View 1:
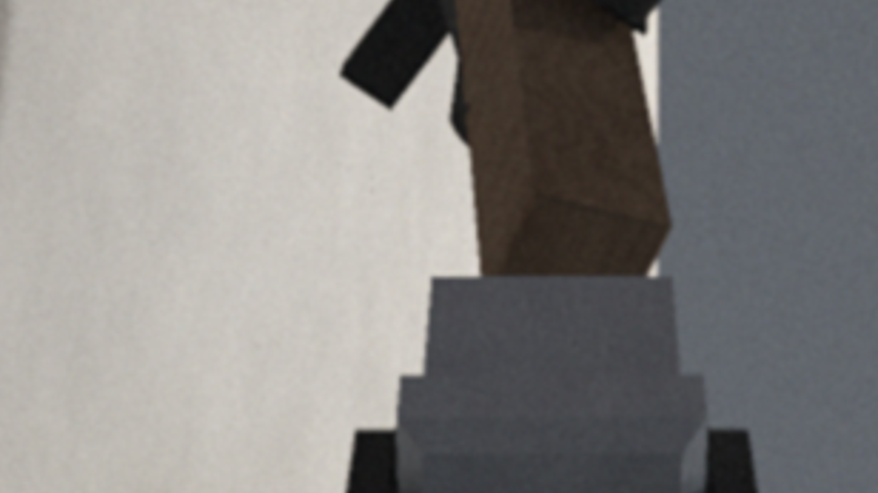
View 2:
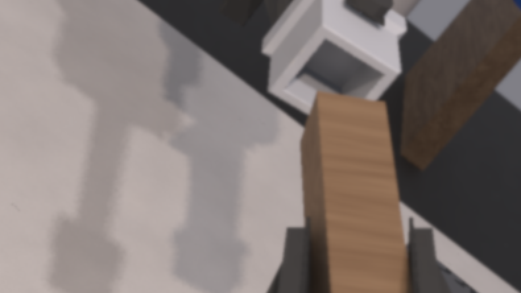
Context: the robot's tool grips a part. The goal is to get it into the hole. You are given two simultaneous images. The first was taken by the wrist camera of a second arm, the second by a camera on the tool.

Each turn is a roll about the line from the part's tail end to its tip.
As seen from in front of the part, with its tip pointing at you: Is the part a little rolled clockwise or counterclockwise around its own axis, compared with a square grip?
Counterclockwise

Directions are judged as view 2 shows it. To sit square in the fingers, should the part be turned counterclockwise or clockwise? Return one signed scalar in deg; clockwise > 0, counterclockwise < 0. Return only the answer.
-16

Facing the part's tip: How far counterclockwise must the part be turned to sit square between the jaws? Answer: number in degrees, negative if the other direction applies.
-16
